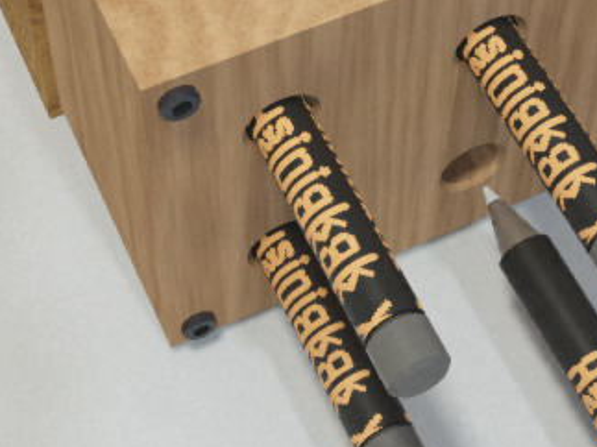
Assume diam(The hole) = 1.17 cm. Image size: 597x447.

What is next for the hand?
It's lined up and straight, so push it straight in.
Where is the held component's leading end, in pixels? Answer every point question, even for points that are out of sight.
[485, 187]
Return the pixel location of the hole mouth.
[472, 167]
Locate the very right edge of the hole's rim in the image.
[499, 150]
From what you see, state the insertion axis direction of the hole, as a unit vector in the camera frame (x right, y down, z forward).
[-0.44, -0.70, 0.56]
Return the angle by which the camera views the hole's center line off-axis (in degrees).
63°
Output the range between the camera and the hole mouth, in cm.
32.7 cm
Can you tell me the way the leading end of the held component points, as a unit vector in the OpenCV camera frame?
[-0.44, -0.70, 0.56]
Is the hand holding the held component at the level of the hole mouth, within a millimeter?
No
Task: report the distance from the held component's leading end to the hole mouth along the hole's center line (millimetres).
4.8 mm
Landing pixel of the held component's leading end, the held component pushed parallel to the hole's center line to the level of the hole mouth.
[472, 167]
